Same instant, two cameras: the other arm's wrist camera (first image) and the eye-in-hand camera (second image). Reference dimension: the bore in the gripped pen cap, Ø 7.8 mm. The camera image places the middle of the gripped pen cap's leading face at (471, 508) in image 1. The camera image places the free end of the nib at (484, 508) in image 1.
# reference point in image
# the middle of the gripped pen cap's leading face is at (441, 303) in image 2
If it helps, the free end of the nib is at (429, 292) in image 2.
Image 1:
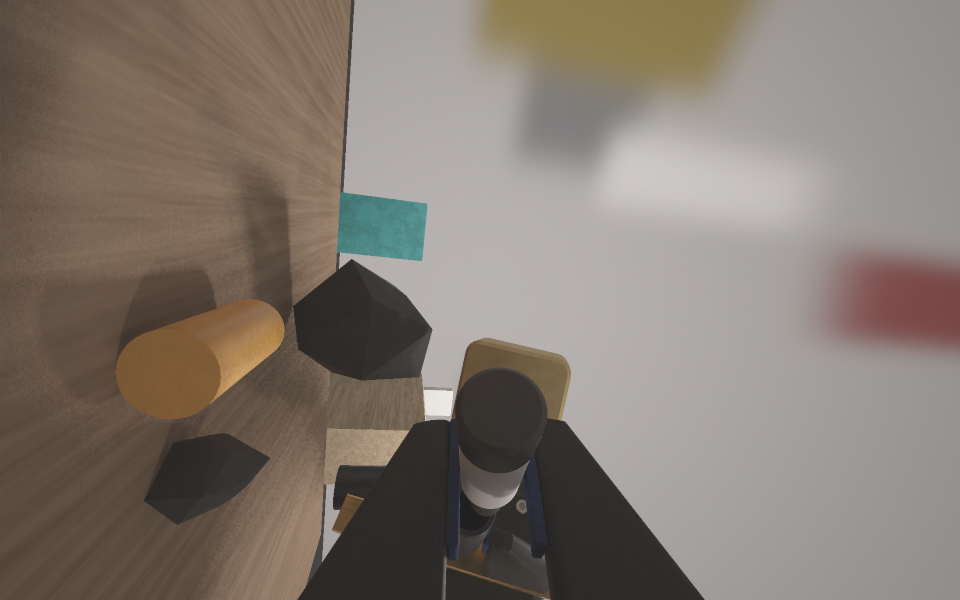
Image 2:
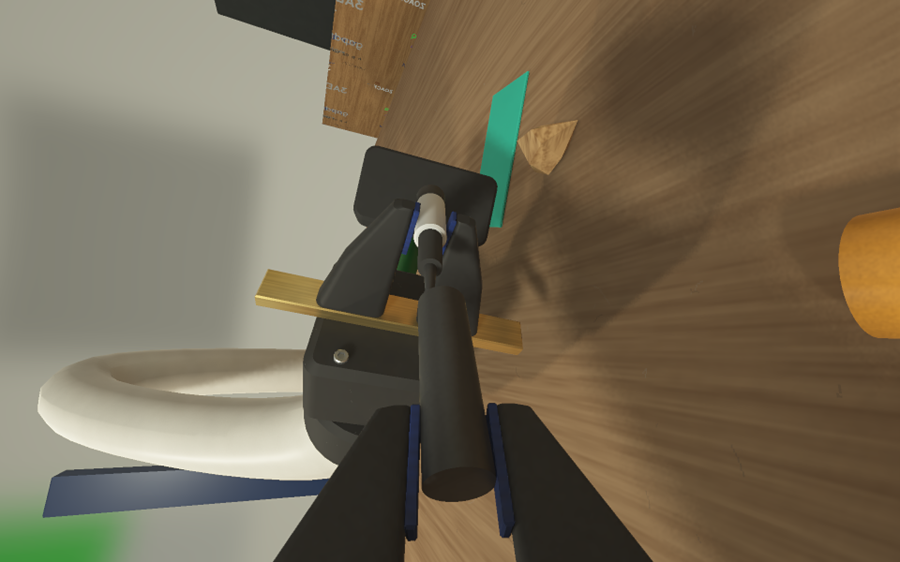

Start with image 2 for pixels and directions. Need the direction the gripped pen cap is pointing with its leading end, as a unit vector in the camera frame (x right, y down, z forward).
[-0.08, -0.61, 0.79]

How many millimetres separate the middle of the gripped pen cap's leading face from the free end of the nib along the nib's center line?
3.8 mm

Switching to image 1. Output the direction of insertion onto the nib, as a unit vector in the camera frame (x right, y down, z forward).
[0.03, -0.62, -0.78]

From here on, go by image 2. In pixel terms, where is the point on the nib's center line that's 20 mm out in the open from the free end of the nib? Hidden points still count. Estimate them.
(429, 362)

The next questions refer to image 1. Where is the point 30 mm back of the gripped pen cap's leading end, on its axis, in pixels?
(465, 530)

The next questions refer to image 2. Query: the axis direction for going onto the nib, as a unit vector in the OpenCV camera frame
[-0.04, -0.61, 0.79]

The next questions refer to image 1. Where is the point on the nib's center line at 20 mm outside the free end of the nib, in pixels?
(481, 525)

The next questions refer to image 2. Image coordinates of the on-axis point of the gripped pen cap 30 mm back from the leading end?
(454, 432)

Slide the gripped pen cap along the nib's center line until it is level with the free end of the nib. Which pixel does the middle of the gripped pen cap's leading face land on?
(441, 292)

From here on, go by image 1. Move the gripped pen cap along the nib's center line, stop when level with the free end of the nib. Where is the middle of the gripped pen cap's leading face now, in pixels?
(471, 504)

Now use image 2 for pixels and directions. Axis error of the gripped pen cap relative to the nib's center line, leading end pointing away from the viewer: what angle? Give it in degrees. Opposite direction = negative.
0

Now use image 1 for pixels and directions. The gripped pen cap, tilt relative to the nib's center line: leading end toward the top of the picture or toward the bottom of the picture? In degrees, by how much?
Down, 1 degree
